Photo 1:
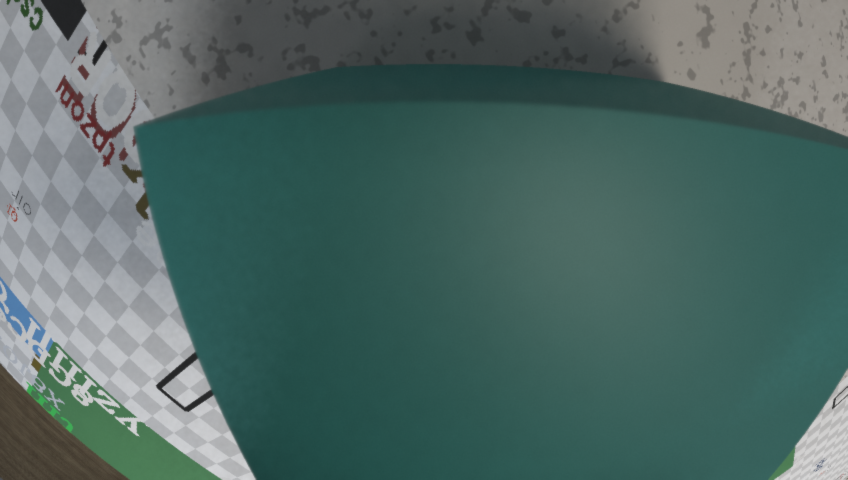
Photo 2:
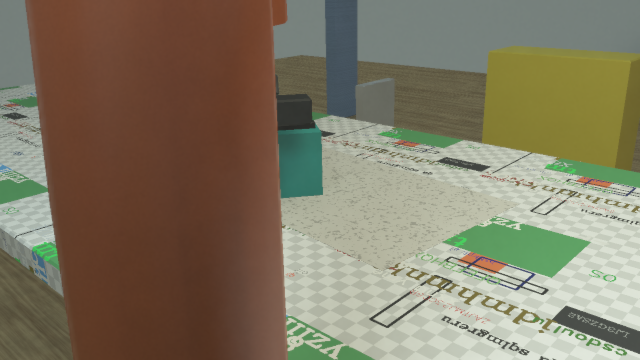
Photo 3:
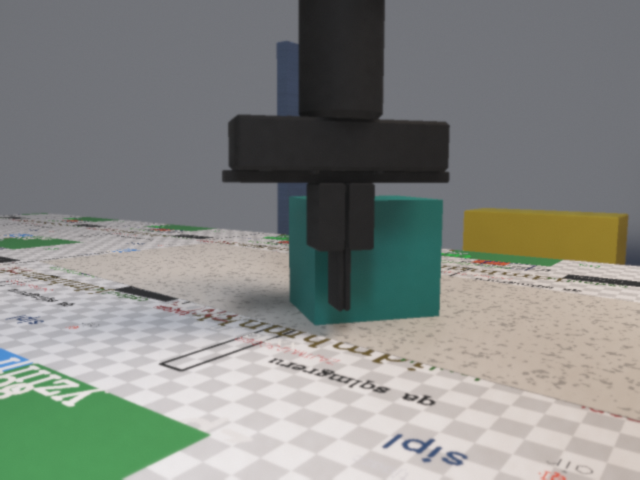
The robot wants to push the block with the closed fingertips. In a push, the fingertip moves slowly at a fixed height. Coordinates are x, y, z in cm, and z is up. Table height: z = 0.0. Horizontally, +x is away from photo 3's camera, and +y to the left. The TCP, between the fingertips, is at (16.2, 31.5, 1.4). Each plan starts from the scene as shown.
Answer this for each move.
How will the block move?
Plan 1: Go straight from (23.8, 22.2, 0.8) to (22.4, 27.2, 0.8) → It slides along with almost no turn.
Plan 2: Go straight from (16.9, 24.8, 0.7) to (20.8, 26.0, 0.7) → It slides, and turns counterclockwise by about 20° (seen from above).
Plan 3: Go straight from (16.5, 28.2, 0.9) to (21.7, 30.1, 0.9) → It slides along with almost no turn.
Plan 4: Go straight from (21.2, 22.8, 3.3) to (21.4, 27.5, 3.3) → It slides along with almost no turn.
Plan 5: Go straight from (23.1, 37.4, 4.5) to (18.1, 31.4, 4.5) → It slides, and turns counterclockwise by about 25° (seen from above).
